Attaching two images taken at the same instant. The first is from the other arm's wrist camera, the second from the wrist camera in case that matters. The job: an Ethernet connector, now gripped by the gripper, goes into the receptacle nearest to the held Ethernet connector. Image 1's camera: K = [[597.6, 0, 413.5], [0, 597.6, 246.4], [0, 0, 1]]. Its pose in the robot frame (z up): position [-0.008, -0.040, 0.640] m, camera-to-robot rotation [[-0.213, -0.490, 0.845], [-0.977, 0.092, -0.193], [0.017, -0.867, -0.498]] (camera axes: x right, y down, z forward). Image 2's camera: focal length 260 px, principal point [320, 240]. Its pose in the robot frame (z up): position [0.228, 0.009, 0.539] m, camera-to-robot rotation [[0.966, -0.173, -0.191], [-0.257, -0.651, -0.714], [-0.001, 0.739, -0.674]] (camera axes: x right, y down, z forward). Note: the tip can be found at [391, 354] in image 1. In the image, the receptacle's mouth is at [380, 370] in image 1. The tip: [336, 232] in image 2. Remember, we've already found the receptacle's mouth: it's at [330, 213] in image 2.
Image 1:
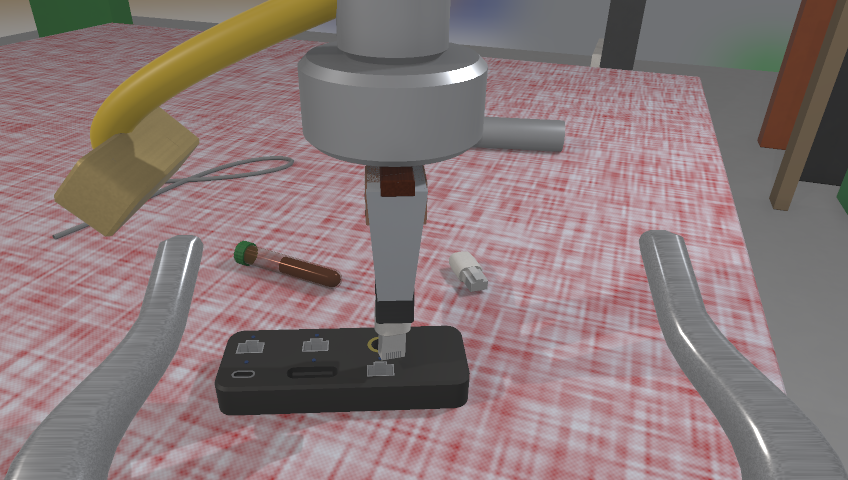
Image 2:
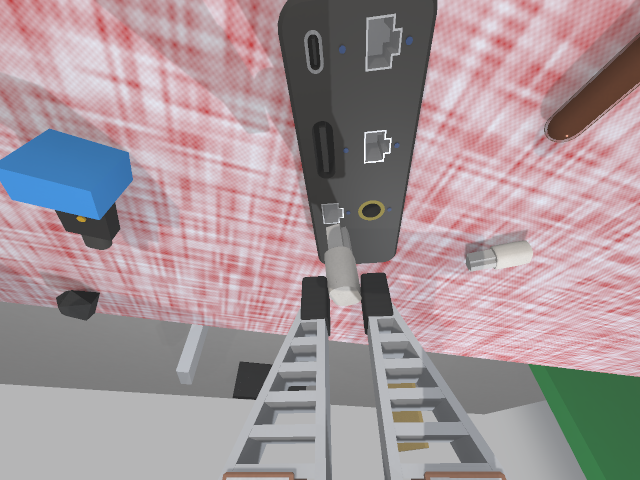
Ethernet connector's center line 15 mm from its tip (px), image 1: [392, 328]
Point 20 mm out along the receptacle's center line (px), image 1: [380, 337]
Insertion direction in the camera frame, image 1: [-0.02, 0.87, 0.50]
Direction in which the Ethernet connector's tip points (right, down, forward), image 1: [-0.05, 0.90, 0.44]
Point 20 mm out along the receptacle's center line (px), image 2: [332, 244]
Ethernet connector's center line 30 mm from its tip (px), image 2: [344, 286]
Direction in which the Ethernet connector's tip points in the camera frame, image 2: [-0.07, -0.76, 0.65]
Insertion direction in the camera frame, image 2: [0.00, -0.74, 0.67]
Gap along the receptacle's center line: 0.0077 m
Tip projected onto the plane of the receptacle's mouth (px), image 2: [335, 221]
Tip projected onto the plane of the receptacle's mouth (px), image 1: [391, 367]
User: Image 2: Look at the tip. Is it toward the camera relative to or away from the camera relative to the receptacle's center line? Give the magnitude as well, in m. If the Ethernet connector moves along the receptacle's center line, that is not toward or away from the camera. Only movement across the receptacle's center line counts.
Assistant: Away, 0.0053 m
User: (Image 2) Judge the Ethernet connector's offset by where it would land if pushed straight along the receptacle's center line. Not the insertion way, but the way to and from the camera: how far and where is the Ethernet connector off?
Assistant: 5.3 mm too far from the camera
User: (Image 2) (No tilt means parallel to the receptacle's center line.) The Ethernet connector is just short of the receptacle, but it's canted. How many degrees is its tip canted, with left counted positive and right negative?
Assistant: +4°
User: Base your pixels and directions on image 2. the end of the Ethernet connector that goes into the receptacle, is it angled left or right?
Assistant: left
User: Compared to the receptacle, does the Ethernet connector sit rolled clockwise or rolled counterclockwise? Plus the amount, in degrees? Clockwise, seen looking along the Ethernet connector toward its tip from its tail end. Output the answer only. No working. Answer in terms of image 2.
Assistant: Counterclockwise, 15 degrees
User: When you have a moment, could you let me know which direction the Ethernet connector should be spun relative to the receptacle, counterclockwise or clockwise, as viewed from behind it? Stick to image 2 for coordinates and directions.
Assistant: Clockwise
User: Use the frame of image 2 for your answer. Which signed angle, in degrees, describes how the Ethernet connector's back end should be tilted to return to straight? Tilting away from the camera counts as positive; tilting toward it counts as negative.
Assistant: -2°
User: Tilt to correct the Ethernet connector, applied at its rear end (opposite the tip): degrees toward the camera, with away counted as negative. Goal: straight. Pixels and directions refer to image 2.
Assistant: 2°
